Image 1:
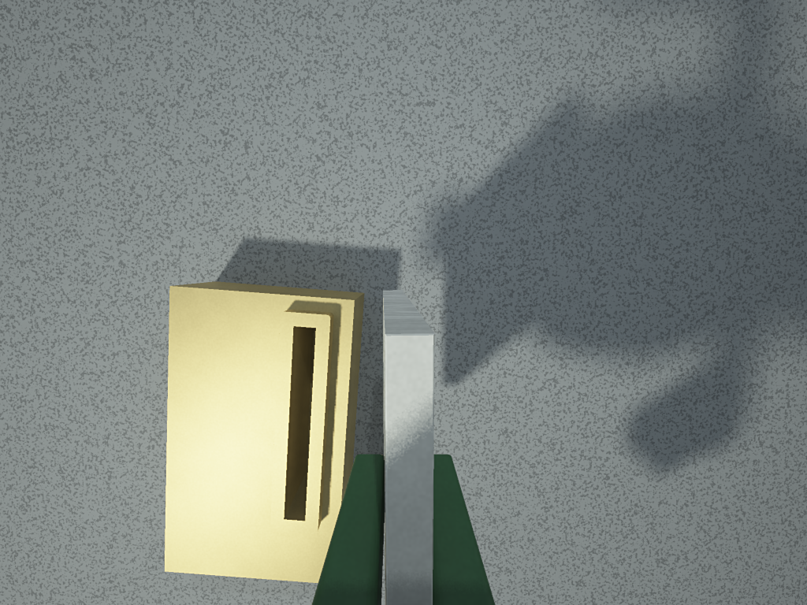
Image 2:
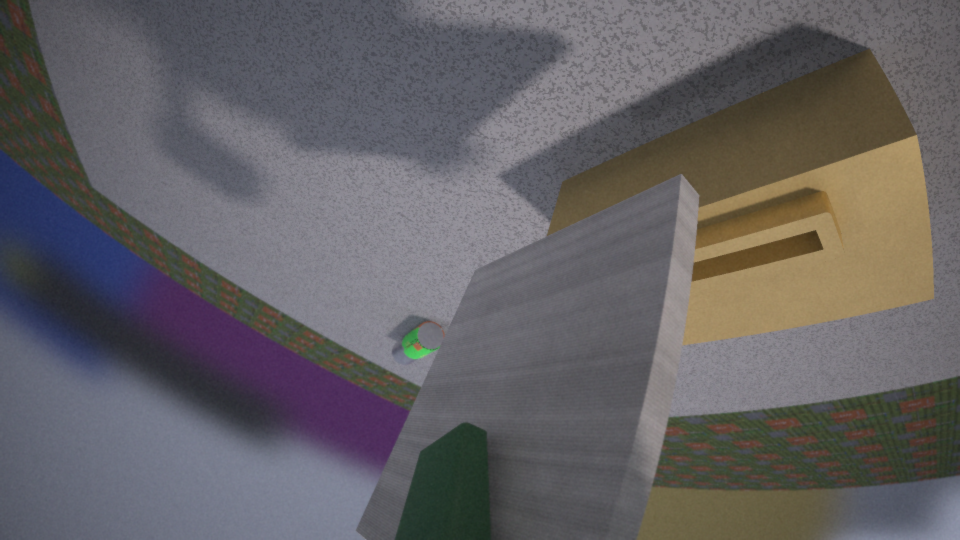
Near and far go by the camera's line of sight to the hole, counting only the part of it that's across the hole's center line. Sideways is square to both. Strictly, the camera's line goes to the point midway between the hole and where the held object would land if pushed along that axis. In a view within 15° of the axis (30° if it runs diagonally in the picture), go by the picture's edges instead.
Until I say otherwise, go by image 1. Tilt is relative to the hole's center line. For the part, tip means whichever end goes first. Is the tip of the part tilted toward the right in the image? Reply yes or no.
no
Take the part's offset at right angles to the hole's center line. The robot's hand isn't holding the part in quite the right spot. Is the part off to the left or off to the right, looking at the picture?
It's off to the right.
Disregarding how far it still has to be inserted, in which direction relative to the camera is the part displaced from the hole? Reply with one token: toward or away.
toward
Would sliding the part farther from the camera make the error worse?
No
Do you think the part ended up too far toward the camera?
Yes
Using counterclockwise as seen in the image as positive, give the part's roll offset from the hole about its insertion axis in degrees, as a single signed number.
4
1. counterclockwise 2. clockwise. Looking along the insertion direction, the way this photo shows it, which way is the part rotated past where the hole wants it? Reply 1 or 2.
1
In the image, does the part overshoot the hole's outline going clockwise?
No.
